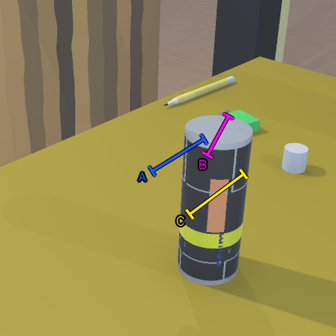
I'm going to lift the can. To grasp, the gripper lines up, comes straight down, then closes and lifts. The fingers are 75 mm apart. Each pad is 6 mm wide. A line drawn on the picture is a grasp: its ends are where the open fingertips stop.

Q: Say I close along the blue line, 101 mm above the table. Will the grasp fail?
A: Yes.
